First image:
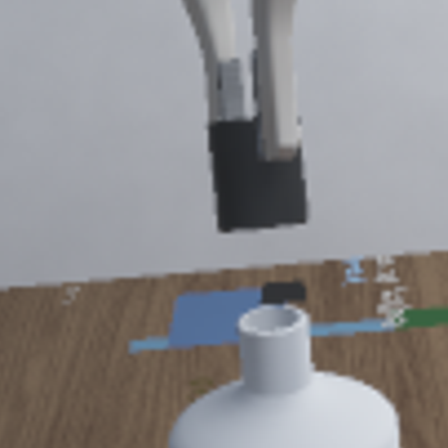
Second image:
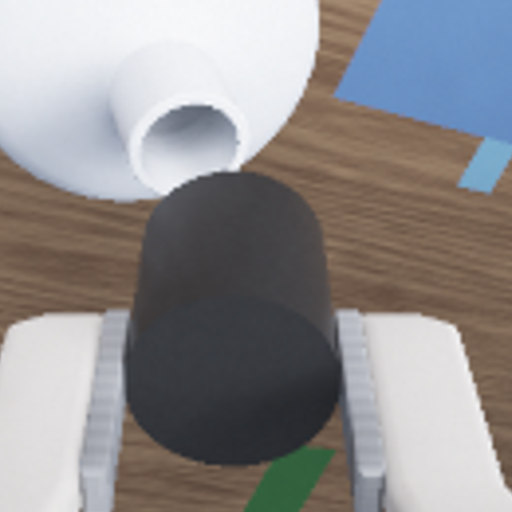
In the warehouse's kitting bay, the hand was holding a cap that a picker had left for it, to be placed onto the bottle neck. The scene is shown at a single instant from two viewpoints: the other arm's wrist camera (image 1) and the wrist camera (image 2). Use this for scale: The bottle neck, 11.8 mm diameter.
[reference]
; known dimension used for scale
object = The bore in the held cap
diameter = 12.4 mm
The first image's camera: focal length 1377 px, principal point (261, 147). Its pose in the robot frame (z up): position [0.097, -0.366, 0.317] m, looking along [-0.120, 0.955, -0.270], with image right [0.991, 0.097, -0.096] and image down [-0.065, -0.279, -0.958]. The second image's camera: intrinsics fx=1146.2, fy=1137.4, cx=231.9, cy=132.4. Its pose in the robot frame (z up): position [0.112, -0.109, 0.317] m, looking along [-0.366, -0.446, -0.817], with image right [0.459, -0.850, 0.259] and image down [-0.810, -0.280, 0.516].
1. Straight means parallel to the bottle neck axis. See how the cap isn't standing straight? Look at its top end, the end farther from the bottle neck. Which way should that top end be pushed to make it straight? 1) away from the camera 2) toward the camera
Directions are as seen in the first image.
2
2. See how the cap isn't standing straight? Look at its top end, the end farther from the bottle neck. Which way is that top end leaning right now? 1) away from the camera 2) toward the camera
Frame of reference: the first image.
1
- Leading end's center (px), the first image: (263, 226)
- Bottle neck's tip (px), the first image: (272, 319)
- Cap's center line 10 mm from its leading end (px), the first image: (257, 165)
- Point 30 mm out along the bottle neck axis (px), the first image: (254, 144)
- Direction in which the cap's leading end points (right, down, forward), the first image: [0.11, 0.99, -0.01]
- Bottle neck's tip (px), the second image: (189, 148)
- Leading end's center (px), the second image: (233, 247)
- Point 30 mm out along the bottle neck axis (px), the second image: (283, 362)
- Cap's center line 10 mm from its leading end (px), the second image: (232, 319)
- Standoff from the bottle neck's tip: 16.1 mm
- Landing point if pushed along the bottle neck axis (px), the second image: (188, 146)
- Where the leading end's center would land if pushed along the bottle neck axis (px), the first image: (272, 318)
